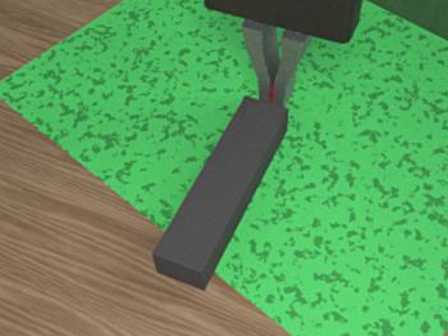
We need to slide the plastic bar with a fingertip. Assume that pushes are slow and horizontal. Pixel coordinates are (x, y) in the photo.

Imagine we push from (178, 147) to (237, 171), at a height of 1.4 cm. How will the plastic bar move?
It slides, and turns clockwise by about 15° (seen from above).
